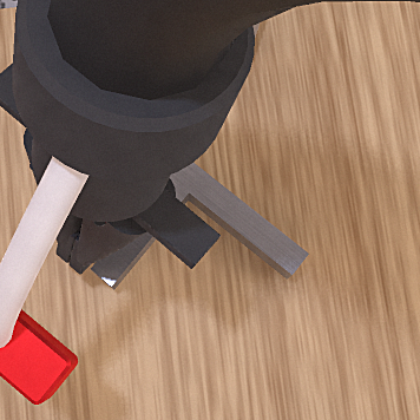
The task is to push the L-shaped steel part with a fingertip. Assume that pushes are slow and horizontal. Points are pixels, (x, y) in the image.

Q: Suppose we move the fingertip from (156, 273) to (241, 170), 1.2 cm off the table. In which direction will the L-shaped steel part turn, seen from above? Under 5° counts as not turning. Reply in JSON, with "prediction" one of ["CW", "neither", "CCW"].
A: {"prediction": "neither"}
